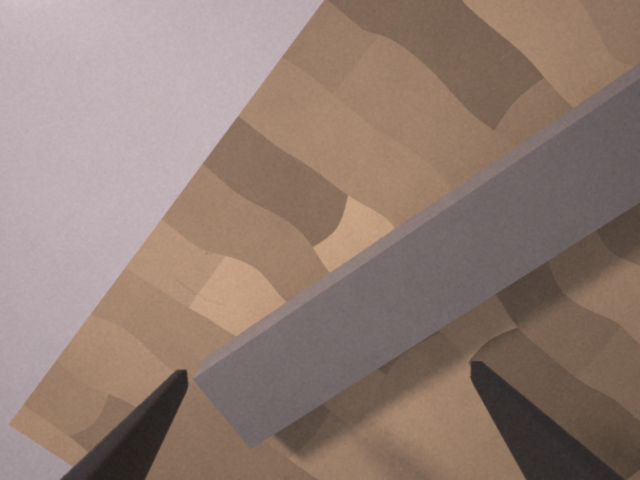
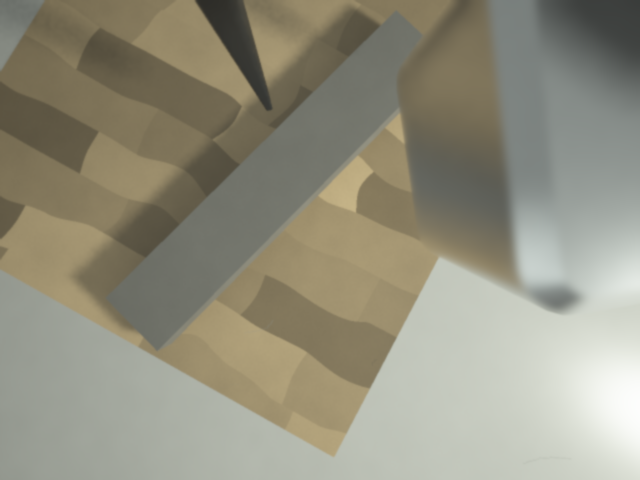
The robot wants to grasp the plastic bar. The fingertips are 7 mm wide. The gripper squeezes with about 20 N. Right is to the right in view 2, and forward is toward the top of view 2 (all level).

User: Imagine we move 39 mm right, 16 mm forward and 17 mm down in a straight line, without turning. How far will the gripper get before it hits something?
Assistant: All the way
